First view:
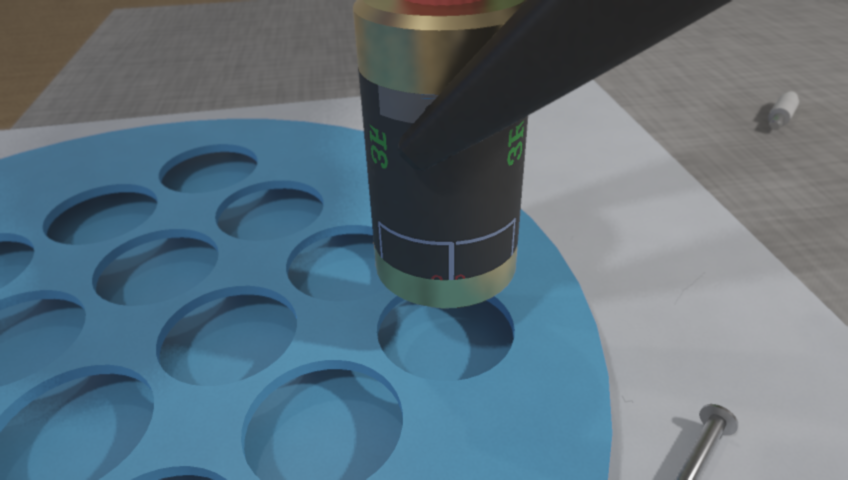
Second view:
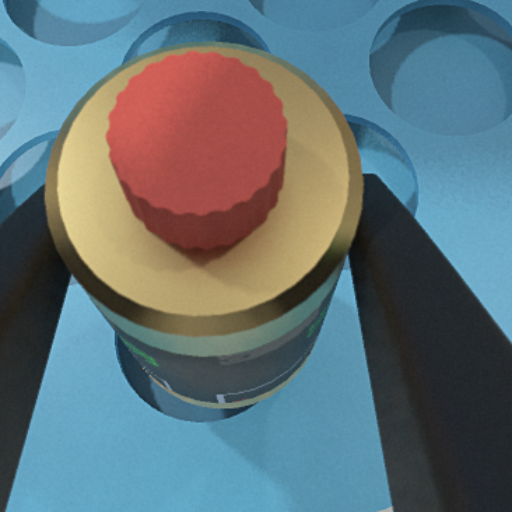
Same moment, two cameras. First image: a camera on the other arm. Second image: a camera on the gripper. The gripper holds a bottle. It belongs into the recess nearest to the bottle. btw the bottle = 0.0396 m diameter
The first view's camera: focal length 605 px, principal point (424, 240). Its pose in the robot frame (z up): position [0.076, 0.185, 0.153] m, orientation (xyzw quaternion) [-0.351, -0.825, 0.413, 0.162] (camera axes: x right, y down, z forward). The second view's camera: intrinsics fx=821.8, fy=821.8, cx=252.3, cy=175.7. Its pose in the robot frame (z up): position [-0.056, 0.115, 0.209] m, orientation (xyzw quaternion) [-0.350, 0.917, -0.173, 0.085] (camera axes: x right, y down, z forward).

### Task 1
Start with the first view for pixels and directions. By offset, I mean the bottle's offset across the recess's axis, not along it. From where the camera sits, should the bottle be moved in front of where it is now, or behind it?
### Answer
in front
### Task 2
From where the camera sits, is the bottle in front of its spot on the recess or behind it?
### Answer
behind
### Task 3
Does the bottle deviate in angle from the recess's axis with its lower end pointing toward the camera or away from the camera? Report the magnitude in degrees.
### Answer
2° toward
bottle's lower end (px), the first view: (445, 266)
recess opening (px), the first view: (445, 326)
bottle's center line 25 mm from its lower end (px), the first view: (445, 190)
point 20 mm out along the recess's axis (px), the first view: (445, 275)
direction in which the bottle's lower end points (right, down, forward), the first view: [0.02, 0.81, 0.58]
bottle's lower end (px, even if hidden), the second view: (224, 310)
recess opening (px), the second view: (203, 329)
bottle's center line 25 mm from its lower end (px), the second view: (219, 278)
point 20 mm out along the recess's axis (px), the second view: (194, 309)
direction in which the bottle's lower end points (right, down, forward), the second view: [0.00, 0.38, 0.92]
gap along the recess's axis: 18.3 mm
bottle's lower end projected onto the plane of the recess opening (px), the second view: (229, 328)
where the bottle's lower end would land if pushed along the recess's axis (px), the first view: (445, 312)
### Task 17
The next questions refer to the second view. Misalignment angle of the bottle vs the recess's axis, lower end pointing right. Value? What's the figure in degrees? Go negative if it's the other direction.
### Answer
-2
